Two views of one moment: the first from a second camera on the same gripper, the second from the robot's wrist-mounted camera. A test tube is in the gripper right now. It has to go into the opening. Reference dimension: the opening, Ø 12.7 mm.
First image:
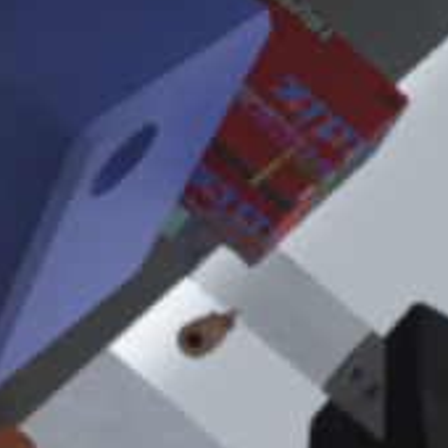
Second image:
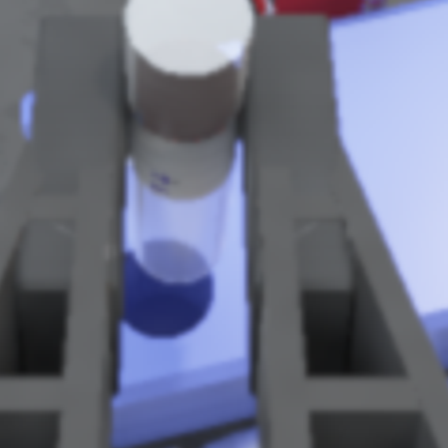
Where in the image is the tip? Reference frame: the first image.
[187, 224]

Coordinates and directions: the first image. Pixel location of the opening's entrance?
[124, 160]

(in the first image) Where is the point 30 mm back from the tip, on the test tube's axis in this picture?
[360, 370]

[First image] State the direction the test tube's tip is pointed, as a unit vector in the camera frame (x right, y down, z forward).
[-0.76, -0.64, -0.10]

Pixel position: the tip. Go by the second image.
[177, 251]

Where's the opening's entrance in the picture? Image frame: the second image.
[162, 288]

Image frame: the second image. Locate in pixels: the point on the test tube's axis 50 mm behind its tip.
[187, 47]

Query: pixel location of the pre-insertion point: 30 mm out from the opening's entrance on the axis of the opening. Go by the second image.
[159, 209]

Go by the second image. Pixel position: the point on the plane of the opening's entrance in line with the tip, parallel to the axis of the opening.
[178, 278]

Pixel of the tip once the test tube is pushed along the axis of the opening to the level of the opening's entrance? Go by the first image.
[123, 168]

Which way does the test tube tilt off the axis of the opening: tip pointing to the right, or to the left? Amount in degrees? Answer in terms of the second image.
left, 1 degree

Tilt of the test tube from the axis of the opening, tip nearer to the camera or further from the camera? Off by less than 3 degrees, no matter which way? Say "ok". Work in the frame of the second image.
nearer

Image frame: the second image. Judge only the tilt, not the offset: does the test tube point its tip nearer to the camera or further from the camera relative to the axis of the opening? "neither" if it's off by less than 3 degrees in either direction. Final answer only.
nearer

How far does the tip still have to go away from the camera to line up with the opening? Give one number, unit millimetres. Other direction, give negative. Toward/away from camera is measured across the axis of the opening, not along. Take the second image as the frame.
-1

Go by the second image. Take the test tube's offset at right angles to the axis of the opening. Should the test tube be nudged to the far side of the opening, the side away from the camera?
No

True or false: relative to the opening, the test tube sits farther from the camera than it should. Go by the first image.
True

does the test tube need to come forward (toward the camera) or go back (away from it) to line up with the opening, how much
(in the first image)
forward, 2 mm

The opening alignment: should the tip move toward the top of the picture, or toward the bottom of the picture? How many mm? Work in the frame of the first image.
up, 1 mm

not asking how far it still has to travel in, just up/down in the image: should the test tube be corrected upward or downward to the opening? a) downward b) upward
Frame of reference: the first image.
b
